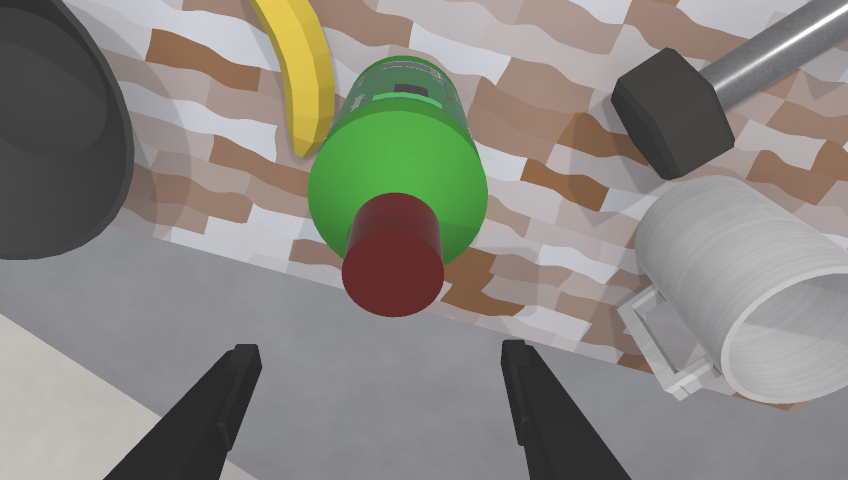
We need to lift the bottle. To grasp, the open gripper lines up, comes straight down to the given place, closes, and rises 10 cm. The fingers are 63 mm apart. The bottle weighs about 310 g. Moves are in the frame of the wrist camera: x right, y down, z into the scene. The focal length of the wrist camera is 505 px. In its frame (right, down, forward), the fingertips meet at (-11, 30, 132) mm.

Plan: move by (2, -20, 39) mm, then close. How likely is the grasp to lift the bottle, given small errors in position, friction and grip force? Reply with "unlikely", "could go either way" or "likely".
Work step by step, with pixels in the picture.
Open fingertips: (304, 270) and (490, 267)
Their height above the table: 137 mm
Way in: clear.
The fingers overlap it by 28 mm from their tips.
They meet a corner or a slope.
That's too steep for friction to hold.
Answer: unlikely
